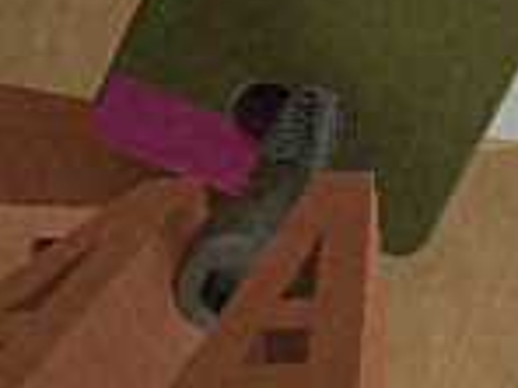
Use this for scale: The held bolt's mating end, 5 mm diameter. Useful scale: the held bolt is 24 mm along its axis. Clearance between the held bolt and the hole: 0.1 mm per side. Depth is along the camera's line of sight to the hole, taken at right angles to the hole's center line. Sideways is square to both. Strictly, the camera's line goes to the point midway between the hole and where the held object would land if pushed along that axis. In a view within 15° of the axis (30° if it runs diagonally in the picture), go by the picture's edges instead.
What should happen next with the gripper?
Swing the held bolt's back end 2° left, pivoting on its tip. Move the held bolt 3.2 mm left and 2.1 mm away from the camera. Then push it straight in.
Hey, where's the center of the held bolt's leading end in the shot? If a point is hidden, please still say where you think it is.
(315, 113)
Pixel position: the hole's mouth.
(266, 115)
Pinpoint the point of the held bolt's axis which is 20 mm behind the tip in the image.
(250, 255)
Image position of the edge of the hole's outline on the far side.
(251, 141)
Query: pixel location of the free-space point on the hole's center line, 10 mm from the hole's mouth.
(227, 178)
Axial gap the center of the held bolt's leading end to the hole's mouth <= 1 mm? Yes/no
Yes
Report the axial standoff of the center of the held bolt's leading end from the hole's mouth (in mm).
0.2 mm
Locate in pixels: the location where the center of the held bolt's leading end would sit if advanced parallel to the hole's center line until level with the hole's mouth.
(315, 112)
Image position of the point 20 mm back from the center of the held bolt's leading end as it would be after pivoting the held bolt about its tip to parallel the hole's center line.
(238, 252)
